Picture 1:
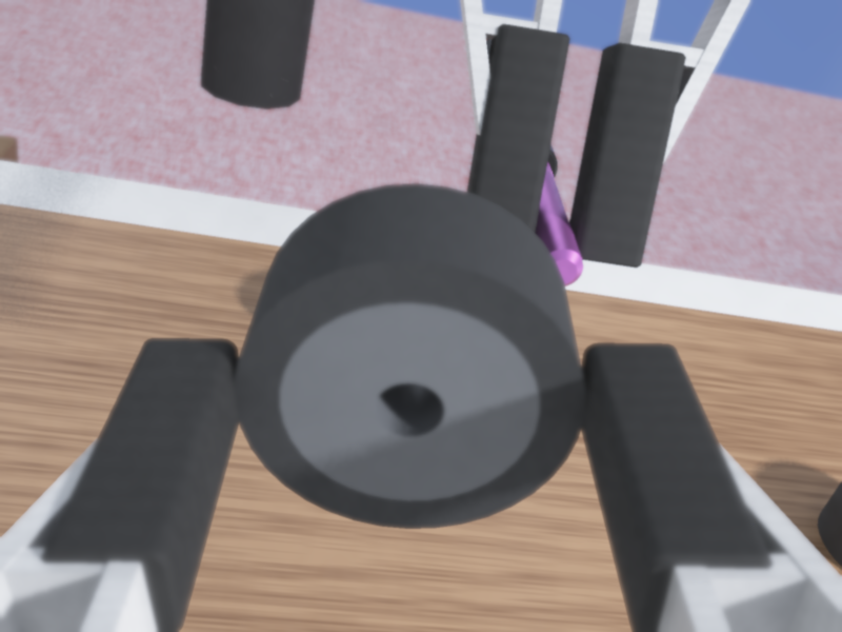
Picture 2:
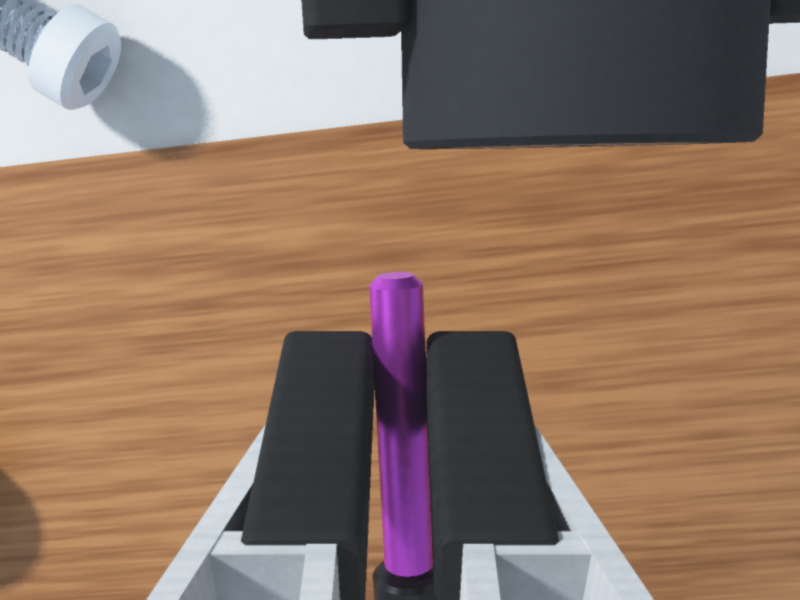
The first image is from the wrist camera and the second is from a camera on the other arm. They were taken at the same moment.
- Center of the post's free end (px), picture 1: [562, 272]
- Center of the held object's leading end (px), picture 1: [414, 318]
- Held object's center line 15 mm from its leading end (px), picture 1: [410, 388]
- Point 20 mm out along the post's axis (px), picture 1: [584, 346]
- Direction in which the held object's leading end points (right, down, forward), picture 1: [0.03, -0.57, 0.82]
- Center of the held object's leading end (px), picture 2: [574, 145]
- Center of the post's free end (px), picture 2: [395, 275]
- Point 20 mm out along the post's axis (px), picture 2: [387, 108]
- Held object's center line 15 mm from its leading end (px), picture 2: [576, 16]
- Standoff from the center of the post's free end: 14.6 mm
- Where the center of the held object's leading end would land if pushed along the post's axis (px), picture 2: [574, 263]
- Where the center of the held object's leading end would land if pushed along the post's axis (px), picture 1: [415, 267]

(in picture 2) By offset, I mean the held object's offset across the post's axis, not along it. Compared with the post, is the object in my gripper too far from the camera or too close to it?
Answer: It's too far from the camera.

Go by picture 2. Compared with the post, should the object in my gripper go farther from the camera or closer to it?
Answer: It should go closer to the camera.

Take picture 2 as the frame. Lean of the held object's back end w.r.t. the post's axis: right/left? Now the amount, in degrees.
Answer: Right, 1°

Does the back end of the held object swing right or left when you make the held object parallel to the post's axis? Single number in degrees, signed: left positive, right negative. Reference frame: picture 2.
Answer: 1

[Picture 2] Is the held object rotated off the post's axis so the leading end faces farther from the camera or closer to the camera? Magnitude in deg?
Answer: Closer, 3°

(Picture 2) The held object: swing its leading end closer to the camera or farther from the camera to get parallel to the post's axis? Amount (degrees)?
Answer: Farther, 3°

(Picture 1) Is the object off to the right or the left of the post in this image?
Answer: The left

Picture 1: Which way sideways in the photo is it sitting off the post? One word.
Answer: left
